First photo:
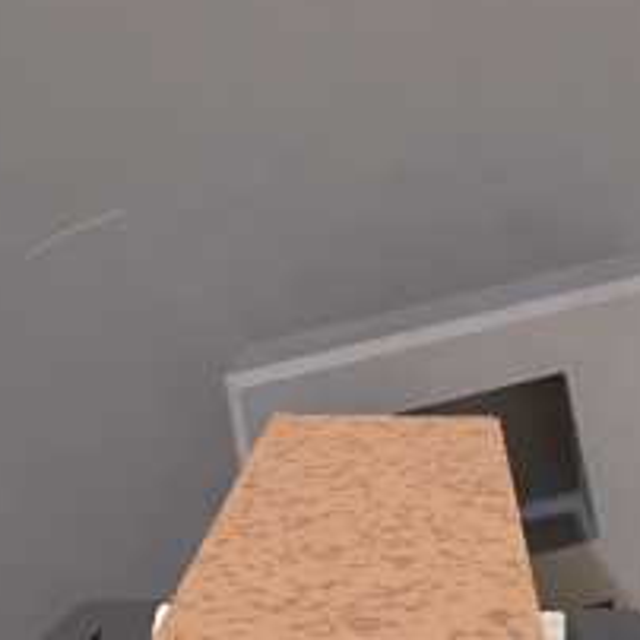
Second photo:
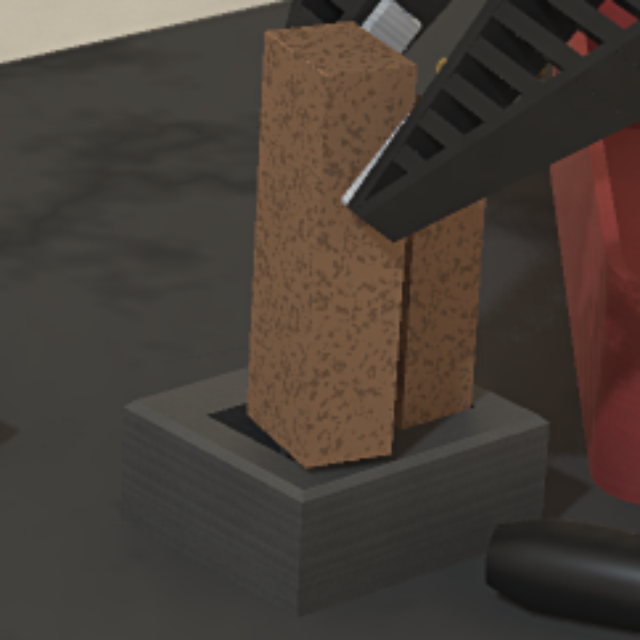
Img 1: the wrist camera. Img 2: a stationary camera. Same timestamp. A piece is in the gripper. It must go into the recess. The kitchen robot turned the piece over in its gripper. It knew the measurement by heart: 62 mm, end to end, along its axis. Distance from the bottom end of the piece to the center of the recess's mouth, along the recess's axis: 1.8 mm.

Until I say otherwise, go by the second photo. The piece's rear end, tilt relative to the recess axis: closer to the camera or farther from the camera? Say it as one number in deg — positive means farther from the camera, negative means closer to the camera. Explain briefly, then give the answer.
Tip at (318,434)
50 mm back along its center line: (335,124)
If it were straight, that would be at (333,123)
The difference has a component of 1.1 px closer to the camera
At about 2.3 px/mm, that's 1.1 / 2.3 = 0.5 mm
Its rear end leans asin(0.5 / 50) = 1° that way, so its tip points farther from the camera
So: -1
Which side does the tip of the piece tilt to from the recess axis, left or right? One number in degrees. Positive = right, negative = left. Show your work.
Tip at (318,434)
50 mm back along its center line: (335,124)
If it were straight, that would be at (333,123)
The difference has a component of 2.6 px right
At about 6.87 px/mm, that's 2.6 / 6.87 = 0.4 mm
Its rear end leans asin(0.4 / 50) = 0° that way
So: 0
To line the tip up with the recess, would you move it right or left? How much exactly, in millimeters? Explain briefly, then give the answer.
Tip at (318,434), recess at (290,426)
Gap along the axis ≈ 1.8 mm
Pushed straight in, it lands at (317,445)
Its miss has a component of 28.4 px right
Scale that way ≈ 6.57 px/mm
Offset = 28.4 / 6.57 = 4.3 mm
So: Left, 4.3 mm
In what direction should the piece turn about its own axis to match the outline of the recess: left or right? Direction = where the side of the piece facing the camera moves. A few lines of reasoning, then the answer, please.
Across its tip, its midline runs from (275,441) to (360,428)
Matched to the recess, that would run from (281,446) to (353,423)
So it's rolled about 15° left
So: Right
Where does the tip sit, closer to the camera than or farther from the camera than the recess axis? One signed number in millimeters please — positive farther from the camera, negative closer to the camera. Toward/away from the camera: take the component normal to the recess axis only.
-6.7
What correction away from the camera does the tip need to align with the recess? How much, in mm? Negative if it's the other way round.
6.7
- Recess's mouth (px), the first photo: (469,484)
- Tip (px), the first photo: (381,497)
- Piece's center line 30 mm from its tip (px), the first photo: (367,605)
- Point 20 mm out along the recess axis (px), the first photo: (478,545)
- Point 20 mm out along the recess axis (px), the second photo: (295,306)
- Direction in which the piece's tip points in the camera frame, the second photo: [-0.03, 0.89, 0.45]
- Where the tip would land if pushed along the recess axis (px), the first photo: (382,492)
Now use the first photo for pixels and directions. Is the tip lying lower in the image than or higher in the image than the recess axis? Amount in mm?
Lower, 0.5 mm
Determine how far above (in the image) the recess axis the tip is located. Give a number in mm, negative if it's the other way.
-0.5
